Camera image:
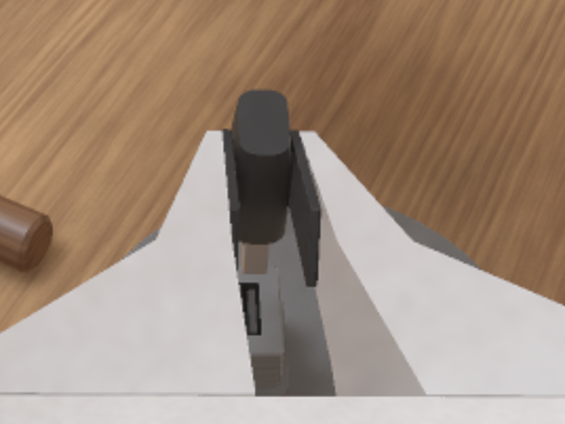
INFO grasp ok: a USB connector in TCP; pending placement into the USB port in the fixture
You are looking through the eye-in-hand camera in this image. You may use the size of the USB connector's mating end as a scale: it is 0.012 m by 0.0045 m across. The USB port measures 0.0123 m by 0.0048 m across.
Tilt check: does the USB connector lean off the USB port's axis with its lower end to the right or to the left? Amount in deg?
0 degrees

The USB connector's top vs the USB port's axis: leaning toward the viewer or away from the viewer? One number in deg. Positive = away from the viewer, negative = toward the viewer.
-1

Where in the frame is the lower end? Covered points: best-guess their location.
(253, 248)

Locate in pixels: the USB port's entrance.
(248, 308)

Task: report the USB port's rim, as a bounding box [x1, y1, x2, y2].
[235, 282, 261, 335]

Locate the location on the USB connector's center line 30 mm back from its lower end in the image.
(262, 139)

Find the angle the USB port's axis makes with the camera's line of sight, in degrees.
33 degrees

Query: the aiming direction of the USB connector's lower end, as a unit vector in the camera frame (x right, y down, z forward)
[-0.01, 0.63, 0.78]

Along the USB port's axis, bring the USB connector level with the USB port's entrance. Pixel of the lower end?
(248, 308)
